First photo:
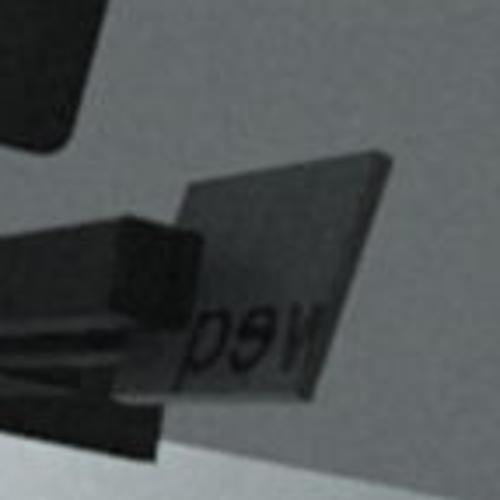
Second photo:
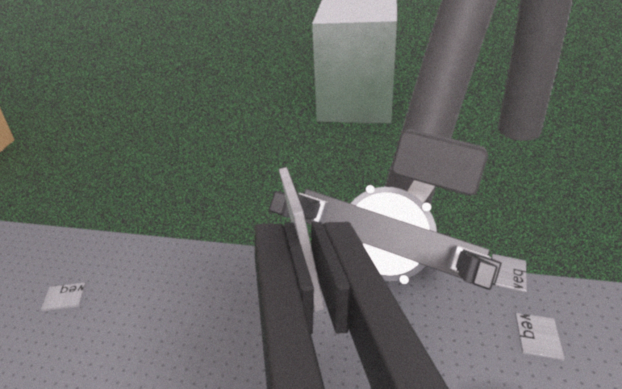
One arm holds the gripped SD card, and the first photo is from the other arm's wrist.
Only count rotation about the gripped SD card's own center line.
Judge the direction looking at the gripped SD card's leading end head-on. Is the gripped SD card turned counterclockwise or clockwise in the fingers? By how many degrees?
Clockwise, 12.6°
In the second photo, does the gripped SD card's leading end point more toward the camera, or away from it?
Away
